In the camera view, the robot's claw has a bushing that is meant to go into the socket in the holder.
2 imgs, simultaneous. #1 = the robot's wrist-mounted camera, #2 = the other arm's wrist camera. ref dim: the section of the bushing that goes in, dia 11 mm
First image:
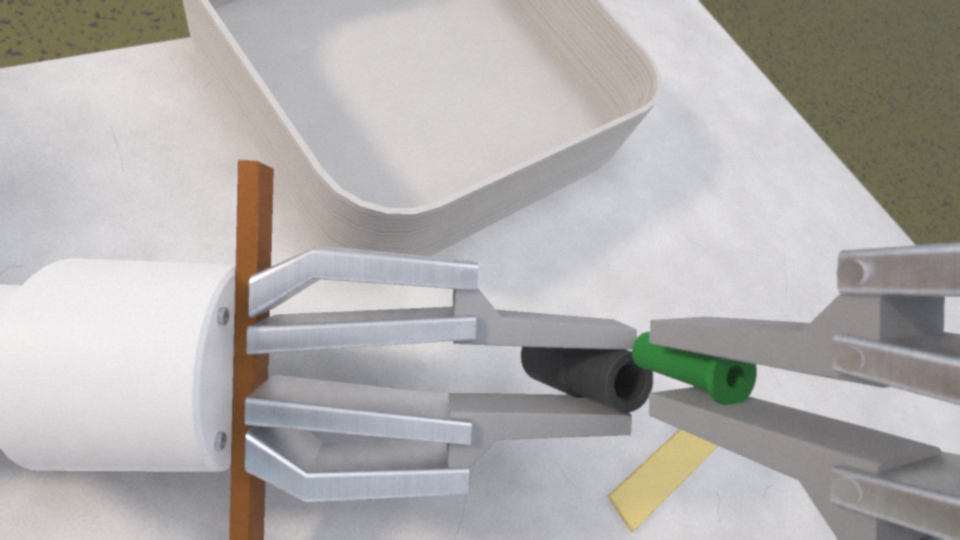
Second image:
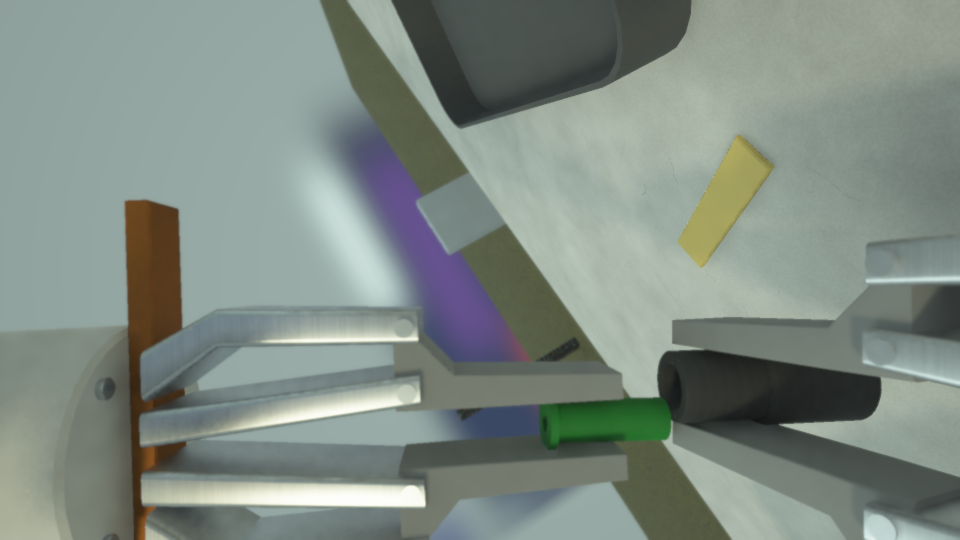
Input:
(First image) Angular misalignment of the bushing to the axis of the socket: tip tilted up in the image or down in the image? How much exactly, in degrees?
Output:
2.4° up
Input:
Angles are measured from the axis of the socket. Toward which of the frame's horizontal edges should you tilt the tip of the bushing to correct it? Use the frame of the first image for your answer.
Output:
Toward the bottom edge
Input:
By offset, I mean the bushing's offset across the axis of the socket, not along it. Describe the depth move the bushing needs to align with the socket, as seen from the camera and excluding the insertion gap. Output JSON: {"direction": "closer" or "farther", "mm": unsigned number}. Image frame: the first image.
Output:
{"direction": "closer", "mm": 2.4}
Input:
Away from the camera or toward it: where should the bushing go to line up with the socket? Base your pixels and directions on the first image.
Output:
Toward it
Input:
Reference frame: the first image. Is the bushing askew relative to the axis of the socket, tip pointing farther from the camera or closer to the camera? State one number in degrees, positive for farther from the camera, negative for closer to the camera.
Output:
1.0
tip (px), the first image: (646, 349)
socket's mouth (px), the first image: (631, 382)
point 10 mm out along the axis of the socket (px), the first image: (655, 390)
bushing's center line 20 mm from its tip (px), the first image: (698, 365)
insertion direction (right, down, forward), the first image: [-0.42, -0.04, 0.91]
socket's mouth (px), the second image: (670, 386)
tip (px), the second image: (662, 418)
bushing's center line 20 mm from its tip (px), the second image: (588, 420)
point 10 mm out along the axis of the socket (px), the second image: (632, 388)
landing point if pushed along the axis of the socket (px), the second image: (663, 418)
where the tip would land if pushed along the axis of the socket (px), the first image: (646, 349)
